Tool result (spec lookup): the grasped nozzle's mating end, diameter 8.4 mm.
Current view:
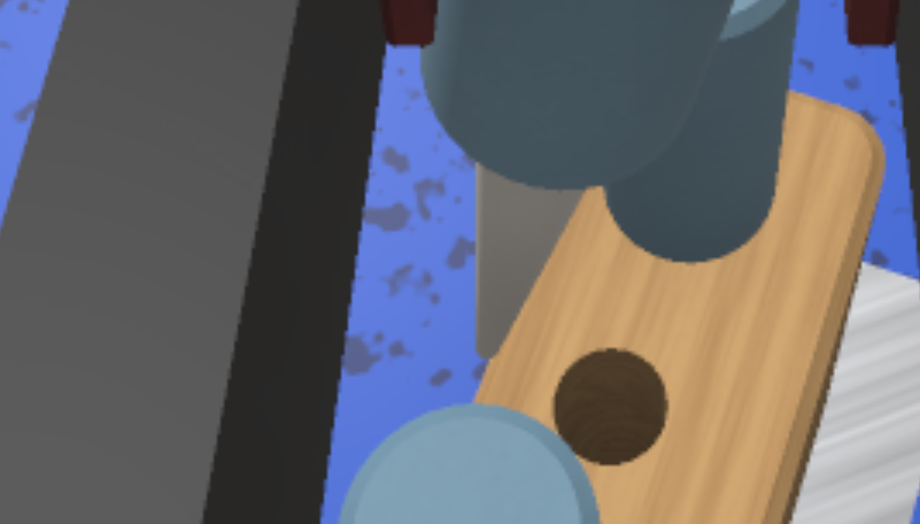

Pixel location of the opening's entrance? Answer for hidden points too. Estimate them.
(610, 406)
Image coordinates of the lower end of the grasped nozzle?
(487, 347)
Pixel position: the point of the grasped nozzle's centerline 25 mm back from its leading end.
(521, 211)
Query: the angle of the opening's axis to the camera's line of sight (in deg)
15
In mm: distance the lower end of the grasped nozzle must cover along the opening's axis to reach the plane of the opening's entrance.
Hard to tell from nearly end-on: roughly 7 to 23 mm. A side view would settle it.
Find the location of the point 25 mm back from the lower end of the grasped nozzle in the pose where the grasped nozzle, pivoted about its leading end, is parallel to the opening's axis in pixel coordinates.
(452, 222)
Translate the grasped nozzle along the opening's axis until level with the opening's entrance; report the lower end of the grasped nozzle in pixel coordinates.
(503, 407)
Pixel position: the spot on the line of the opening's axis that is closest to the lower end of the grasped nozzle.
(604, 346)
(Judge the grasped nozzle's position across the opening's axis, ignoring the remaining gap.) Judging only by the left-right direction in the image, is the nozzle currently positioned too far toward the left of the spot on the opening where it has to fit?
Yes
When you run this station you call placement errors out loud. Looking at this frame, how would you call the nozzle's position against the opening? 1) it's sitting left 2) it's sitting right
1
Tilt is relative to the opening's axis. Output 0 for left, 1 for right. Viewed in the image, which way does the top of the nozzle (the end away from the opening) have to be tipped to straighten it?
0
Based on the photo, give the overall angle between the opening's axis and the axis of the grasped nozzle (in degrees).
9
